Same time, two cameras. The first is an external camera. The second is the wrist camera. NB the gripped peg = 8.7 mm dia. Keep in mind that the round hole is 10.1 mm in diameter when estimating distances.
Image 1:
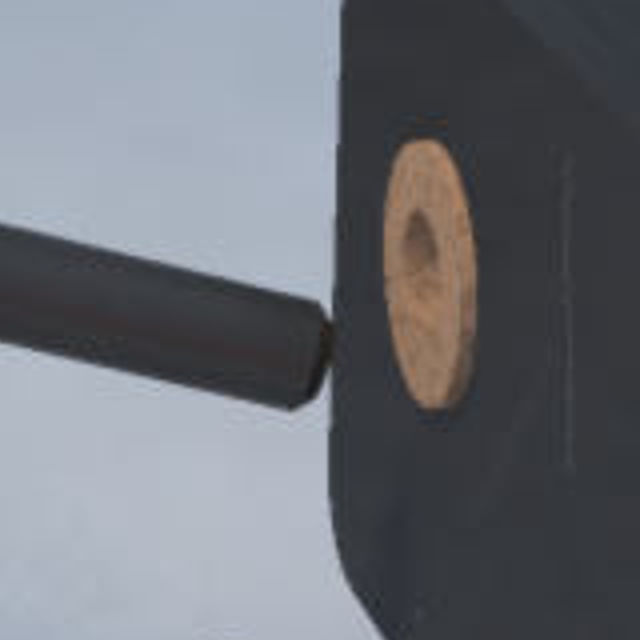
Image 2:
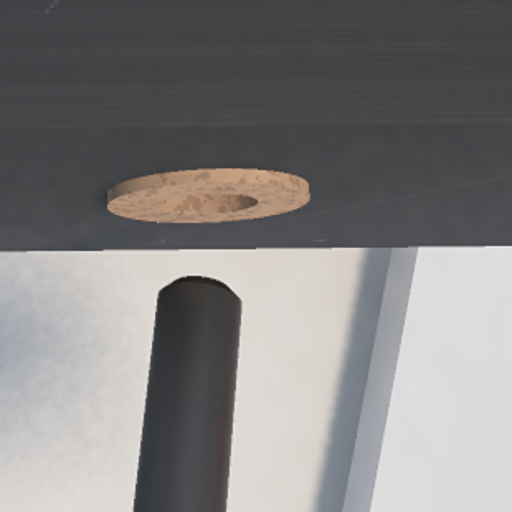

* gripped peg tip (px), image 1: [322, 361]
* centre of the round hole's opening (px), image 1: [421, 275]
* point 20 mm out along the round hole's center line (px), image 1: [165, 293]
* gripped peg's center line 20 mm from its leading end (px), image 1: [68, 299]
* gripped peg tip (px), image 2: [200, 287]
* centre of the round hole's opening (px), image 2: [207, 204]
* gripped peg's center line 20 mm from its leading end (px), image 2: [182, 479]
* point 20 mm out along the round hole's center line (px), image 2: [218, 407]
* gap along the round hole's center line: 7.6 mm
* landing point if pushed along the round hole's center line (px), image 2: [197, 216]
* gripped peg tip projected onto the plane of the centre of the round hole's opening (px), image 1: [417, 354]
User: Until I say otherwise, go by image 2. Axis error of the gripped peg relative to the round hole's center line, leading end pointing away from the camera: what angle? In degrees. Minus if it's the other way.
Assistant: 16
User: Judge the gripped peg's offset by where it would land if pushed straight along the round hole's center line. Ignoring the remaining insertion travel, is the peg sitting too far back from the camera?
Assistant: Yes.
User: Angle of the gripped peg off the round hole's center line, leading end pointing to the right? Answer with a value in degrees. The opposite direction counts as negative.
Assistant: 8
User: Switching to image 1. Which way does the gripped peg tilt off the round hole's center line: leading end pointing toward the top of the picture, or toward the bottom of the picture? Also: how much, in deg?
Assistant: down, 17 degrees
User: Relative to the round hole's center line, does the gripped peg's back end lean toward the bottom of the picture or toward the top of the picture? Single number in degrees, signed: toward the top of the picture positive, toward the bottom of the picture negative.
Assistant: 17
